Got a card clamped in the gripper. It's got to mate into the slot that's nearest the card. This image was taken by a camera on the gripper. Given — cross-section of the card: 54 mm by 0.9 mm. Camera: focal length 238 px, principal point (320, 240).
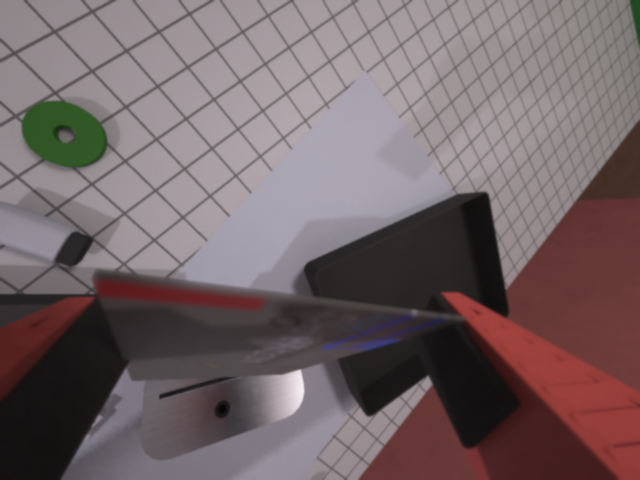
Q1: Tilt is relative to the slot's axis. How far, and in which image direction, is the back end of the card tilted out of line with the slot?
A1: 16° to the right

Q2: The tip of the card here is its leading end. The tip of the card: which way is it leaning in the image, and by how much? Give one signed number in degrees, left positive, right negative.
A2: 16°

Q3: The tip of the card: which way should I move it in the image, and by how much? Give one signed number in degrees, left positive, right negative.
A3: -16°

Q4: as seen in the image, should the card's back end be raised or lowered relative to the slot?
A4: it should be lowered.

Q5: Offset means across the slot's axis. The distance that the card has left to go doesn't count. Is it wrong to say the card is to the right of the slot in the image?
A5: No

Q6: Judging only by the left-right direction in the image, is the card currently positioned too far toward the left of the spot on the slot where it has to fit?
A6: No

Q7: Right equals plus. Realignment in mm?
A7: -2.4 mm

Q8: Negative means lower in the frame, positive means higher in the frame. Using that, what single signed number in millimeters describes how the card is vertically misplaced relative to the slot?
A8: +1.0 mm

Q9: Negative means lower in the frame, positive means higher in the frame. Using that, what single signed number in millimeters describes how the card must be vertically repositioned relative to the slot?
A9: -1.0 mm

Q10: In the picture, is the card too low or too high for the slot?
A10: It's too high in the picture.

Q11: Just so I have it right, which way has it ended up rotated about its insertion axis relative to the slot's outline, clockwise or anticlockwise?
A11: Clockwise
